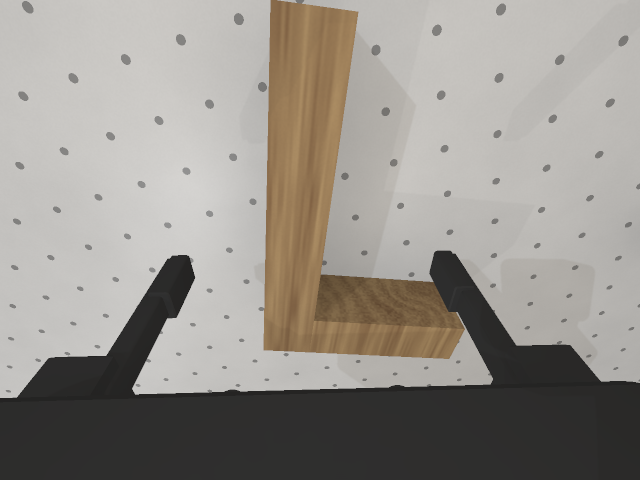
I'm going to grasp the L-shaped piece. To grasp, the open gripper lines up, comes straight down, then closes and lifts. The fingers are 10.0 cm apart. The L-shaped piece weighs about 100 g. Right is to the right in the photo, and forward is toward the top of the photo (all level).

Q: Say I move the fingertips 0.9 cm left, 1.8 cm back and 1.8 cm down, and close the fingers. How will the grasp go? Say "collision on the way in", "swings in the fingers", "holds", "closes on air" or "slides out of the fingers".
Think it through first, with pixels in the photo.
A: Open fingertips: (193, 273) and (394, 269)
Their height above the table: 1.4 cm
Way in: clear.
The fingers overlap it by 2.0 cm from their tips.
Width at the pads: 2.3 cm
Once gripped, the pads press on it about 5° from head-on.
Weight: about 100 g
Center of mass: (330, 253), 2.3 cm horizontally from the middle of where it's gripped
The pads can hold that.
Answer: holds
